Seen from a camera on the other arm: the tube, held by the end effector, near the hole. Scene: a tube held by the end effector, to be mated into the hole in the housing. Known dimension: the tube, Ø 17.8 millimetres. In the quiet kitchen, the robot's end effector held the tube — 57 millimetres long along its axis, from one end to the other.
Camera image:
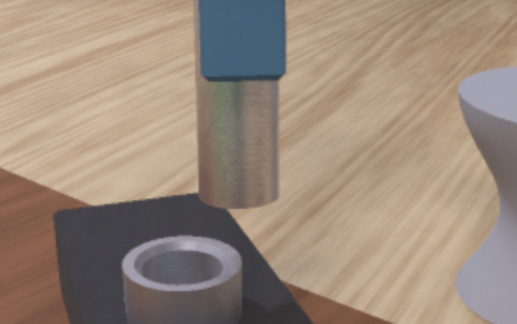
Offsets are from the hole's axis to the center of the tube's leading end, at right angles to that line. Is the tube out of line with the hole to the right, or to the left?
right
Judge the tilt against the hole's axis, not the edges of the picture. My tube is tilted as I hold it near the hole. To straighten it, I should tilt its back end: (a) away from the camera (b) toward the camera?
b
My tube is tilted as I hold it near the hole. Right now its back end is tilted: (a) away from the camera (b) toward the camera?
a
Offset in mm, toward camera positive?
-5.4 mm
